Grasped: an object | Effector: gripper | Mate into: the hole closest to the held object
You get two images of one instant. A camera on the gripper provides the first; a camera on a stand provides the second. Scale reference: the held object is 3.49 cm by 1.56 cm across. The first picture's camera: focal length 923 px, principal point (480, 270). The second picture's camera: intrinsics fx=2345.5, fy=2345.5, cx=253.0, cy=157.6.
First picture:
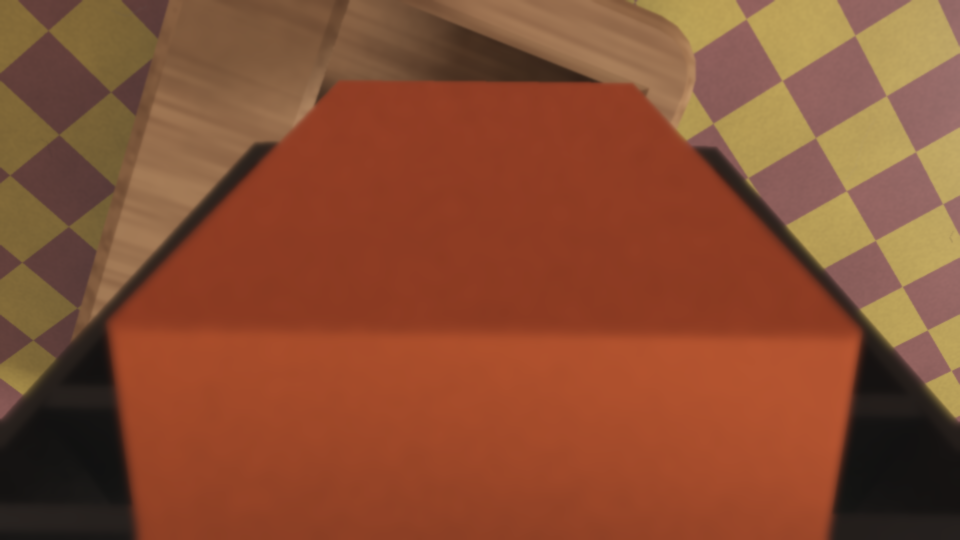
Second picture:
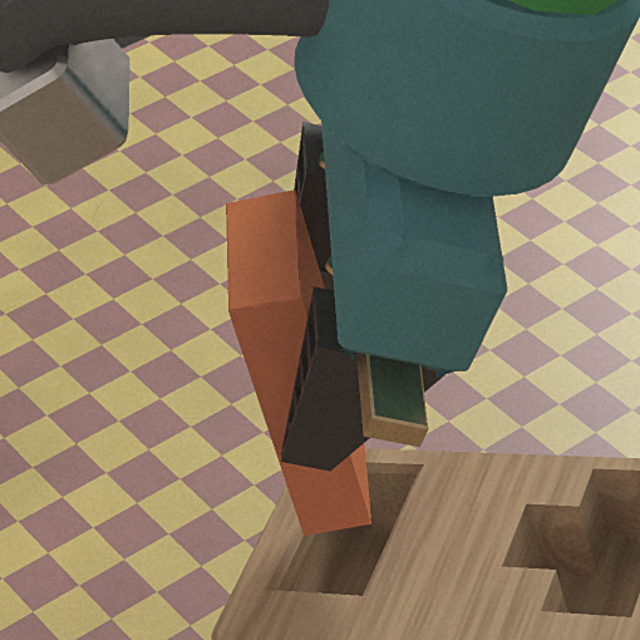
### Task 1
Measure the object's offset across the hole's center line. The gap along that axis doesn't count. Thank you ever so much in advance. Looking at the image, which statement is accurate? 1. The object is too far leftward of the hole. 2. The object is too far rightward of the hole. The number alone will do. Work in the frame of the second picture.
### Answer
2

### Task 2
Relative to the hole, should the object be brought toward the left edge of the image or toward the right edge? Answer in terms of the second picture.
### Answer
It should be brought toward the left edge.

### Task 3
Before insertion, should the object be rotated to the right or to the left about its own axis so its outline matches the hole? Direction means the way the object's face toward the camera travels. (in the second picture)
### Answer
Left

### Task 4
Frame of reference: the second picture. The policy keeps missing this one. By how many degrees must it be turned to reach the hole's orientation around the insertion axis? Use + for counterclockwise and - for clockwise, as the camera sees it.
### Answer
-21°

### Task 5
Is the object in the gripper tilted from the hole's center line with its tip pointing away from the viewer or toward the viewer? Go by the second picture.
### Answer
Away

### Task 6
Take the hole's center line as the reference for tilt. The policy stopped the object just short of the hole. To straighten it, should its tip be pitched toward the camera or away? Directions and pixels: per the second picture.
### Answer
Its tip should be pitched toward the camera.

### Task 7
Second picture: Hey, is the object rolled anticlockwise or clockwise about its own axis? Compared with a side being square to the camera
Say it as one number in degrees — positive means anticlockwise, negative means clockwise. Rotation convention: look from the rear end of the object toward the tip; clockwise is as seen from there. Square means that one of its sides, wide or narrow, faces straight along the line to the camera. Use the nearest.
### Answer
-10
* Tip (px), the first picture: (485, 145)
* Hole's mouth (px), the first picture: (470, 116)
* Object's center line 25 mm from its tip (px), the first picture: (484, 203)
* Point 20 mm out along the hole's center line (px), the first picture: (489, 142)
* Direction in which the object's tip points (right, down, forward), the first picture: [0.01, -0.35, 0.94]
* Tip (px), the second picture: (333, 474)
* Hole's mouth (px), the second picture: (346, 525)
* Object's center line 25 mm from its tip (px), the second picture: (310, 399)
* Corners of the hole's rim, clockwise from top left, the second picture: (333, 465), (415, 469), (360, 590), (275, 584)
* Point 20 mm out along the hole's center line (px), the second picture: (324, 461)
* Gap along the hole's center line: 16 mm
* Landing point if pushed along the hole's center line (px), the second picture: (351, 524)
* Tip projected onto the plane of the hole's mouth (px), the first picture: (470, 124)

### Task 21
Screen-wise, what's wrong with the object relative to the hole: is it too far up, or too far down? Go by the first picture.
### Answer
It's too far down on the screen.

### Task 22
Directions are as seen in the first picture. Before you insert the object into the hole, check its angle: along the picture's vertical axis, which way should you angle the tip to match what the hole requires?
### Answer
Down

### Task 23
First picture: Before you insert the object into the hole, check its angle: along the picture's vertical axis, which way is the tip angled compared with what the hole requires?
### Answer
Up
